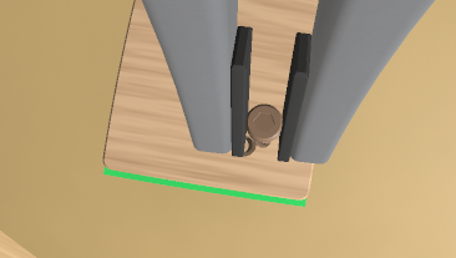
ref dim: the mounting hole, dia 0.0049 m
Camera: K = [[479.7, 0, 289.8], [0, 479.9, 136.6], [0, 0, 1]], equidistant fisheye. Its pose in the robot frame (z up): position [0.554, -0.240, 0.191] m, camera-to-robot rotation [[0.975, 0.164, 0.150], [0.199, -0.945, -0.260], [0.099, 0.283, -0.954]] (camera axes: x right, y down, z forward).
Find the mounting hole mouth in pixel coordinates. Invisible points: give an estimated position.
[243, 144]
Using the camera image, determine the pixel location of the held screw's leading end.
[262, 139]
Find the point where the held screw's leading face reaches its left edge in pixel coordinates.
[253, 139]
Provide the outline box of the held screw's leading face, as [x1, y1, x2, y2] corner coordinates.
[253, 130, 271, 148]
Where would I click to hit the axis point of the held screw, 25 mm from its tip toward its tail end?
[264, 123]
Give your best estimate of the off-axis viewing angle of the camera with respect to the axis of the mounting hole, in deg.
4°
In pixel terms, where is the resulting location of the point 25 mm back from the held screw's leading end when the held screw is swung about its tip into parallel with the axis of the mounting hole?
[277, 134]
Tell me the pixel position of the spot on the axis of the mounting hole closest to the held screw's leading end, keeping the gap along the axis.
[251, 141]
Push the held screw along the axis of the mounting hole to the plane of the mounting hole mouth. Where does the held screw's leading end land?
[252, 142]
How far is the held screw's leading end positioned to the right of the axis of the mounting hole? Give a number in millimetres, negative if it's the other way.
2.4
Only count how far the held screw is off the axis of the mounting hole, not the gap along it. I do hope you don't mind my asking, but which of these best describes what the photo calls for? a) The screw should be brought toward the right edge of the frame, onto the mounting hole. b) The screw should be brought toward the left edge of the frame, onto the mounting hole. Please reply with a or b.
b
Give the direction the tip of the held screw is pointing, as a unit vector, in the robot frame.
[0.10, -0.38, -0.92]
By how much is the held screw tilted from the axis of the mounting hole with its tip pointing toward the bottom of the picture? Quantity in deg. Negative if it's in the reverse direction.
4
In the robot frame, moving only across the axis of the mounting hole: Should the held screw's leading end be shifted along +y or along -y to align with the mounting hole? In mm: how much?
-y, 0.9 mm
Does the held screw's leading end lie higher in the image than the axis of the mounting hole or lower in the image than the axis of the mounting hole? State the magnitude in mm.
higher, 0.5 mm
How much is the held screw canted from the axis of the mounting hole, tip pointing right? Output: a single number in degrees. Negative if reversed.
5
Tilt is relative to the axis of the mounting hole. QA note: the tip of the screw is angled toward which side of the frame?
Right
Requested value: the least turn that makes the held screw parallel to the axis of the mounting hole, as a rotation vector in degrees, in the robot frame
[3, 5, -2]
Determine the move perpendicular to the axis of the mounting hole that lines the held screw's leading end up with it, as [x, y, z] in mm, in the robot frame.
[-2.3, -0.9, 0.3]
